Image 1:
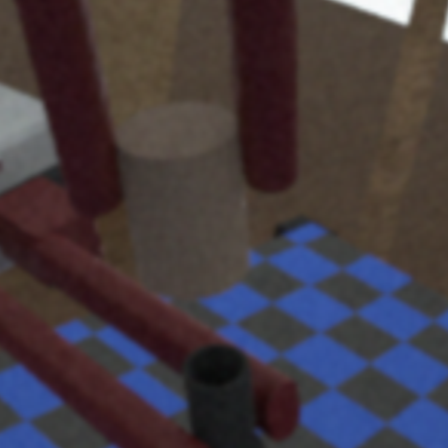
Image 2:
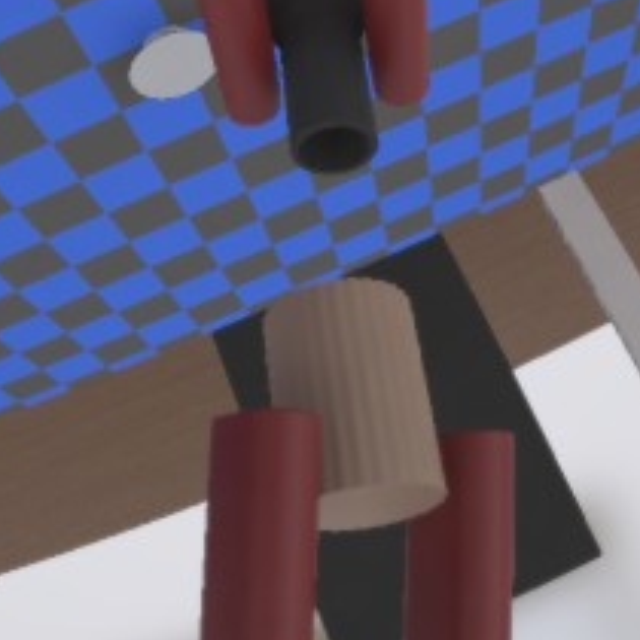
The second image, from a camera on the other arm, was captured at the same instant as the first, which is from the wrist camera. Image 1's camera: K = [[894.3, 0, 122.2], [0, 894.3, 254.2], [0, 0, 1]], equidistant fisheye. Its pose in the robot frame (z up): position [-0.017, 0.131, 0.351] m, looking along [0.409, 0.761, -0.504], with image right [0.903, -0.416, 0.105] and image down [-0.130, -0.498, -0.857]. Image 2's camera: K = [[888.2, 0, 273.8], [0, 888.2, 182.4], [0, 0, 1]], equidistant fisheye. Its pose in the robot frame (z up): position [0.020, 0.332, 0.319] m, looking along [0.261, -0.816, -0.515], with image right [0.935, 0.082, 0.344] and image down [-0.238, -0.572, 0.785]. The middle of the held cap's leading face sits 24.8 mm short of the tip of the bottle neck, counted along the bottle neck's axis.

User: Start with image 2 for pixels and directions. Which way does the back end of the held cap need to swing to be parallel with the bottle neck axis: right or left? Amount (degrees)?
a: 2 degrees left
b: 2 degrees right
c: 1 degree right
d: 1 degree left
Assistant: a
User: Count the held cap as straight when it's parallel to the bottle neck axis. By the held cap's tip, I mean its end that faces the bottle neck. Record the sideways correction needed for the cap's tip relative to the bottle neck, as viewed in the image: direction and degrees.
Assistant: Right, 2°
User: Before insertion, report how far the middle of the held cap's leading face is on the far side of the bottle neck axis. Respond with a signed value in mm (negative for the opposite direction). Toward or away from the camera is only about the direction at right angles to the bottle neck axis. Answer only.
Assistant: 0
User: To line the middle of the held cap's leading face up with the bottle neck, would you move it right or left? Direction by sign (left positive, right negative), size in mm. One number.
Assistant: -2
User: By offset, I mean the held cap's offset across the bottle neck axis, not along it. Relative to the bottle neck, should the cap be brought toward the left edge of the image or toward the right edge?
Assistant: It should be brought toward the right edge.
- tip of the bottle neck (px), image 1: [216, 366]
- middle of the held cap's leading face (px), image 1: [193, 266]
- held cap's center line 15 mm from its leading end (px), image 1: [183, 185]
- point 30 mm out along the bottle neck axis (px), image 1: [199, 232]
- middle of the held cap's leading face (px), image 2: [336, 316]
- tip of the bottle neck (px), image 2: [334, 149]
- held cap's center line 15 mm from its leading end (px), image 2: [354, 428]
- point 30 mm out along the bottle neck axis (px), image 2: [360, 350]
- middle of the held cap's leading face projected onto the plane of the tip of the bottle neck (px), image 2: [318, 154]
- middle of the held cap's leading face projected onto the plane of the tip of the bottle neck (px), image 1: [207, 374]
